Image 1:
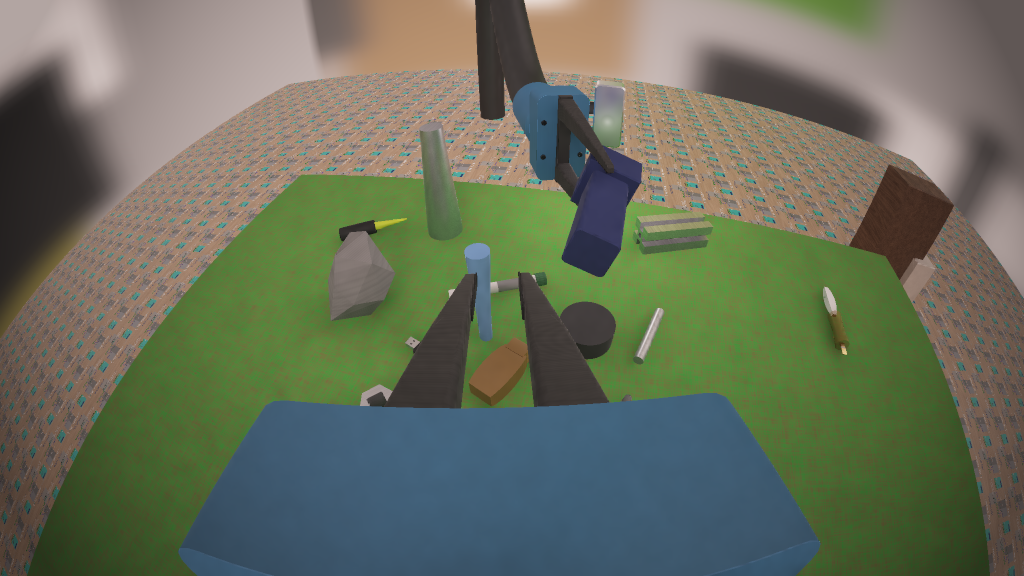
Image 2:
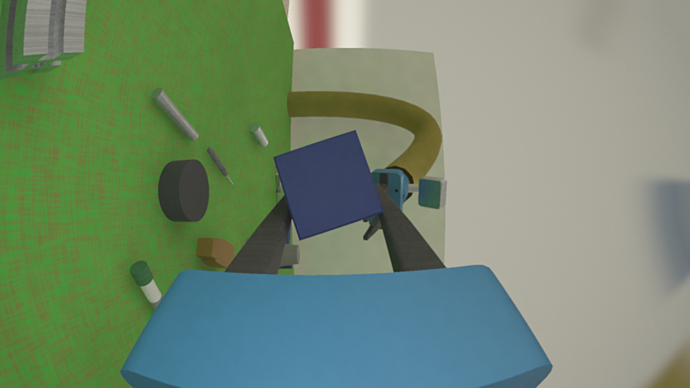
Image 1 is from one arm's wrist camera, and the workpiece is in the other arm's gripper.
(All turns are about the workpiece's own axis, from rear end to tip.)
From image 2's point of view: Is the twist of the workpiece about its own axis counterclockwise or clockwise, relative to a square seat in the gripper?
counterclockwise
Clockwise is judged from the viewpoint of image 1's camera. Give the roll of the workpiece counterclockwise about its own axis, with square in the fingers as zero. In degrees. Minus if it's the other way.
-17
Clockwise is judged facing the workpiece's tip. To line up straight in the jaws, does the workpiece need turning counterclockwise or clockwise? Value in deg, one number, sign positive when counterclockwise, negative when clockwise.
17
